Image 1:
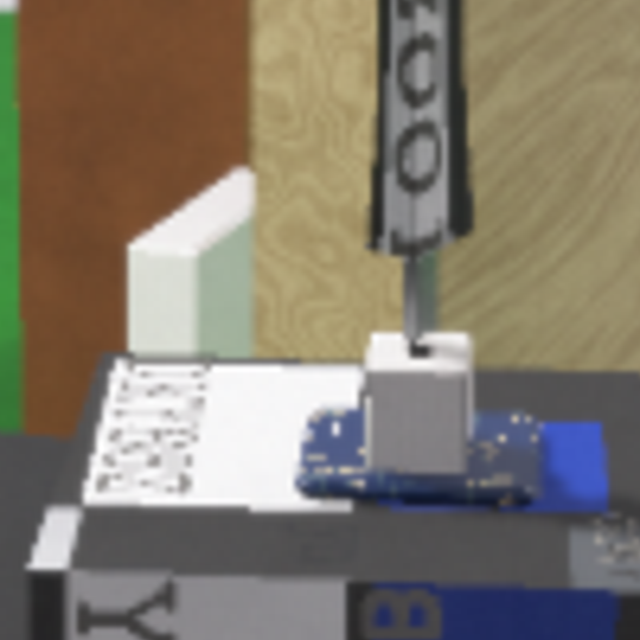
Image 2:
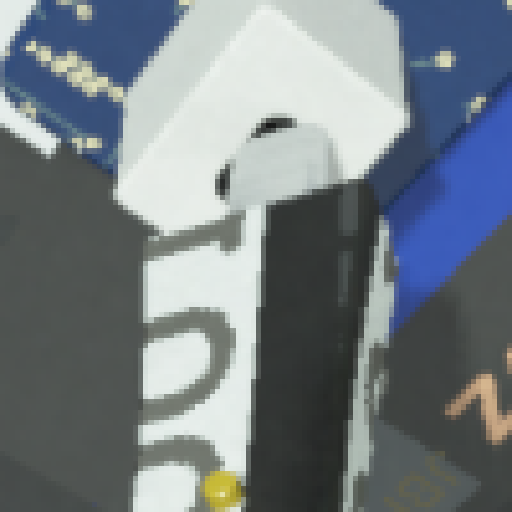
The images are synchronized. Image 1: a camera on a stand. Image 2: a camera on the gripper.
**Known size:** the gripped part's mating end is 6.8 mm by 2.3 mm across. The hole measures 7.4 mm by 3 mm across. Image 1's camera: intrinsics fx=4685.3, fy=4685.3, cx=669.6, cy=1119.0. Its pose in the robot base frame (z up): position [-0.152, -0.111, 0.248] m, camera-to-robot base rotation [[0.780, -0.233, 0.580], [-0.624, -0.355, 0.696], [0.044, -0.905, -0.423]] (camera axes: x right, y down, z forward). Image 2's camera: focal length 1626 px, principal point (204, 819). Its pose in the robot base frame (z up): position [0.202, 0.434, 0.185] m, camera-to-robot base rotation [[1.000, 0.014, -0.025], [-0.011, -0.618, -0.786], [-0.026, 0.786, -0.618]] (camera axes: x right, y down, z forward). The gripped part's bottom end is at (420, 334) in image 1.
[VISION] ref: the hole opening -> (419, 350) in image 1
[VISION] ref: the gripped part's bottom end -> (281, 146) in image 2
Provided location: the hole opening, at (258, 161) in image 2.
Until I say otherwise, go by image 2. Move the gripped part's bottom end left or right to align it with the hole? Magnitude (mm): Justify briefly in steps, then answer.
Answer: Tip at (281, 146), hole at (258, 161)
Gap along the axis ≈ 1.5 mm
Pushed straight in, it lands at (281, 135)
Its miss has a component of 22.6 px right
Scale that way ≈ 14.33 px/mm
Offset = 22.6 / 14.33 = 1.6 mm
Answer: Left, 1.6 mm

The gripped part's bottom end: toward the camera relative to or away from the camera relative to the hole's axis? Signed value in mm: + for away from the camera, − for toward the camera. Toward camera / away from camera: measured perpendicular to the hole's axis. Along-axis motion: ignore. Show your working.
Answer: Image 2: tip at (281, 146), hole at (258, 161)
Image 1: tip at (420, 334), hole at (419, 350)
Let g be the gap along the axis, d the offset away from image 2's camera, and s the offset to the right in image 2
s ≈ 1.6 mm
In image 2 it looks -1.0 mm out along the axis: 0.5 g + 0.87 d - 0.01 s = -1.0
In image 1 it looks 2.1 mm out along the axis: 0.96 g - 0.22 d + 0.16 s = 2.1
Solving: g = 1.5 mm, d = -2.0 mm
Answer: -2.0

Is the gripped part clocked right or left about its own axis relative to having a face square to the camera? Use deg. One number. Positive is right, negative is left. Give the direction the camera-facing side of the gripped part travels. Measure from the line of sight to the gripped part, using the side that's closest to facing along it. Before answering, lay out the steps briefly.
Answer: Across its tip, its midline runs from (235, 160) to (328, 132)
Square to the camera, that would run from (232, 142) to (330, 150)
So it's rolled about 23° left
Answer: -23

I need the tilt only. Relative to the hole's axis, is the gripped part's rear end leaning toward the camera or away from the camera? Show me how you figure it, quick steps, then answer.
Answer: If it were straight, the gripped part would be seen about 29° from end-on
It's seen about 32° from end-on
Its rear end leans 32 - 29 = 3° away from the camera, so its tip points toward the camera
Answer: Away

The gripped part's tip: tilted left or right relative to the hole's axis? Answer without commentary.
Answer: Right

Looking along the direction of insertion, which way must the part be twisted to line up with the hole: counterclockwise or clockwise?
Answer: counterclockwise
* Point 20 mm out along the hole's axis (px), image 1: (423, 199)
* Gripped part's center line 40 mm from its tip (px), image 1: (421, 33)
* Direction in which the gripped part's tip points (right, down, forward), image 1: [-0.03, 0.88, 0.48]
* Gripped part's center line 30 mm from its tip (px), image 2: (254, 440)
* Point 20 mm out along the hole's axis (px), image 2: (256, 332)
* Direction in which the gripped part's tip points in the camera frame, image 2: [0.08, -0.81, 0.58]
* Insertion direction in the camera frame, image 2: [0.03, -0.79, 0.62]
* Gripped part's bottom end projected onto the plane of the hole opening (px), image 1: (420, 345)

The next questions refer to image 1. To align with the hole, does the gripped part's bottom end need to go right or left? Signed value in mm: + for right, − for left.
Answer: -0.1
